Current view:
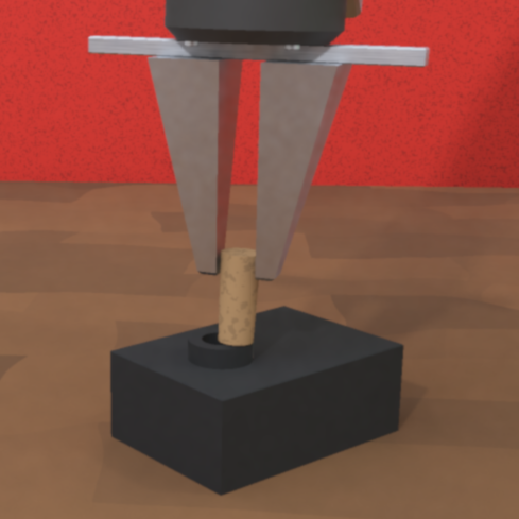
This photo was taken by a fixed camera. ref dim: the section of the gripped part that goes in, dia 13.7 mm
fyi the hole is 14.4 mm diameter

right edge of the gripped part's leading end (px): (253, 341)
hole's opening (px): (220, 338)
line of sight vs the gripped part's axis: 74°
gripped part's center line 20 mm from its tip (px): (238, 288)
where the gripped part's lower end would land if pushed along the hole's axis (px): (235, 341)
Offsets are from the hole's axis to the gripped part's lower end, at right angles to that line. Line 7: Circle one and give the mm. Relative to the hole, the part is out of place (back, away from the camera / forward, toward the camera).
Forward, toward the camera, 3.1 mm
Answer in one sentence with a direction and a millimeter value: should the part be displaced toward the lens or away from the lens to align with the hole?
It should be displaced 3.1 mm away from the lens.
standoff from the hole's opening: 0.5 mm
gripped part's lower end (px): (235, 340)
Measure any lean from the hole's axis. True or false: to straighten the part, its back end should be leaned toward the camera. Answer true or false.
true
